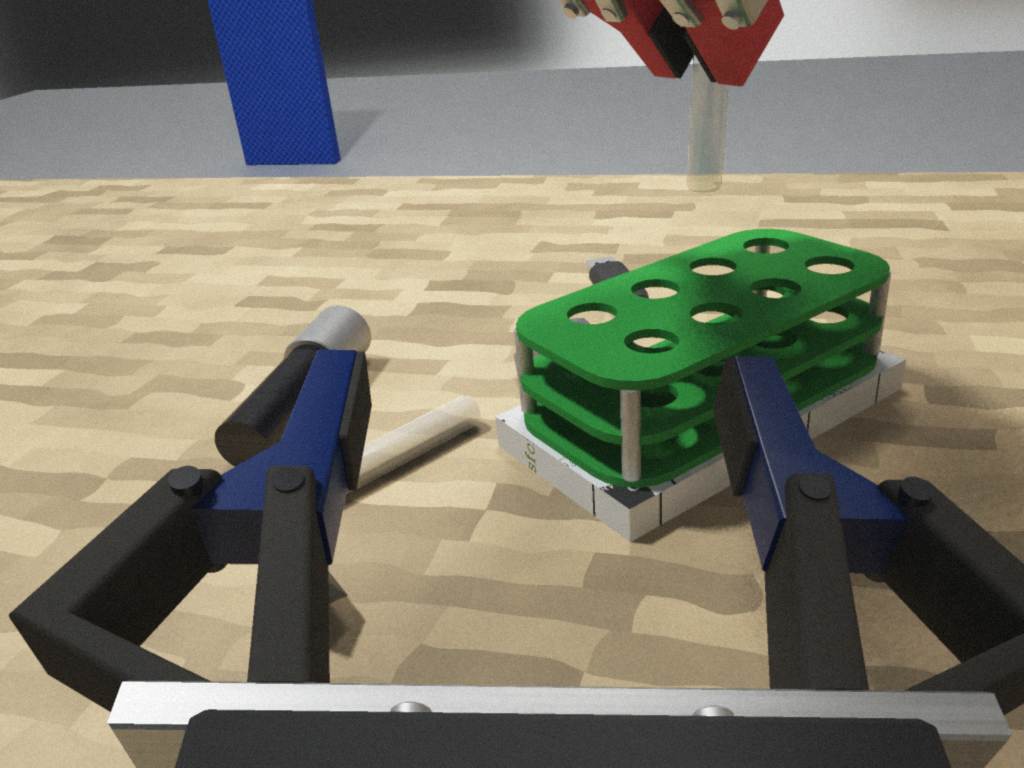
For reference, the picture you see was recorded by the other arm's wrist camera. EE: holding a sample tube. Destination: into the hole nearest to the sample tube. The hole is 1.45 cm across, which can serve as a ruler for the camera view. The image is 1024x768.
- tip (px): (704, 188)
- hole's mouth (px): (712, 266)
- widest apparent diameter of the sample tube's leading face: 31 px
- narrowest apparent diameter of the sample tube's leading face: 8 px
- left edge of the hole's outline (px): (689, 266)
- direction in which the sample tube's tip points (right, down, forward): [0.04, 0.88, 0.46]
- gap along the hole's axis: 23 mm
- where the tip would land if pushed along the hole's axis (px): (701, 259)
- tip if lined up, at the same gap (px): (715, 193)
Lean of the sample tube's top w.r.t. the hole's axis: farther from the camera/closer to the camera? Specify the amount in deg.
farther, 2 deg
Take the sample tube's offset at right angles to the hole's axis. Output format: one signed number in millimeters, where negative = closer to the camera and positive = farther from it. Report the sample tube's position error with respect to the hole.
6
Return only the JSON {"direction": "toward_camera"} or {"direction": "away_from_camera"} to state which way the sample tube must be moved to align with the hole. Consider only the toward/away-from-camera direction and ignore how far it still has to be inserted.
{"direction": "toward_camera"}
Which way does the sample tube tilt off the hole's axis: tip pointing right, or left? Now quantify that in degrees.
left, 2 deg
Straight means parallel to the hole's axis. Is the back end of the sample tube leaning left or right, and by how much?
Right, 2°
